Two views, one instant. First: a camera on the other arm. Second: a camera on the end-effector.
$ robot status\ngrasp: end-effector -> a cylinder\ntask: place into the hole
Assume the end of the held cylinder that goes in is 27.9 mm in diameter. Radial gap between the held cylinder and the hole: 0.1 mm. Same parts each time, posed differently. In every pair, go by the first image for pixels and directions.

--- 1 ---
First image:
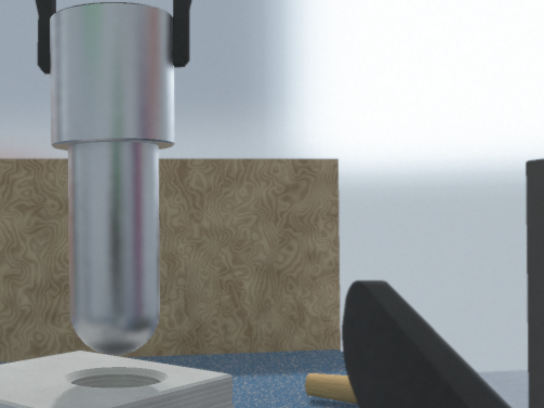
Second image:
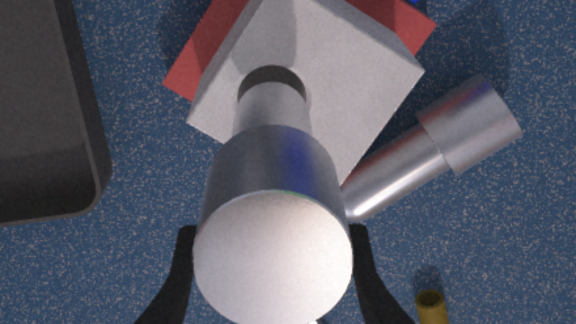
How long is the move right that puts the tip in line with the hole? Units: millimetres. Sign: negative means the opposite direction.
0.0
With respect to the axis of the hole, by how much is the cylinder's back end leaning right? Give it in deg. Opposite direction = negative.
0.0
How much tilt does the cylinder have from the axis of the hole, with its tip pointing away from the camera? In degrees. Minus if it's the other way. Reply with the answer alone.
0.0
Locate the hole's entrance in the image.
[115, 376]

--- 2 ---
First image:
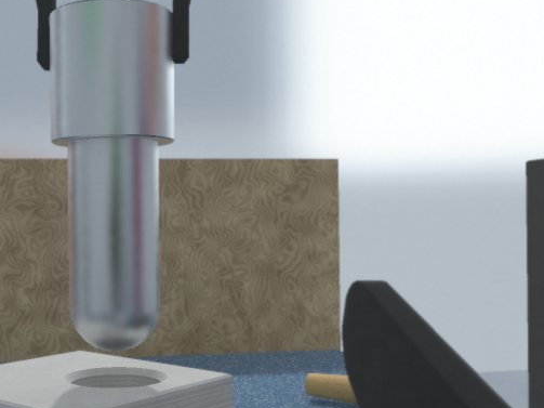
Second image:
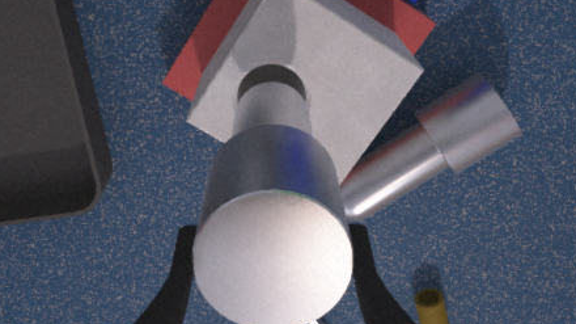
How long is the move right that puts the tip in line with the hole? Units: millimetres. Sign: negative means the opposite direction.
0.1
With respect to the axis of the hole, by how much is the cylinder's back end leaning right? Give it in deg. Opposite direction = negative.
0.0
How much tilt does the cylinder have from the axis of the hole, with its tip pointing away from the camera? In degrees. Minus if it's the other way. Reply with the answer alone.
0.0
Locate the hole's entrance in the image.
[115, 376]
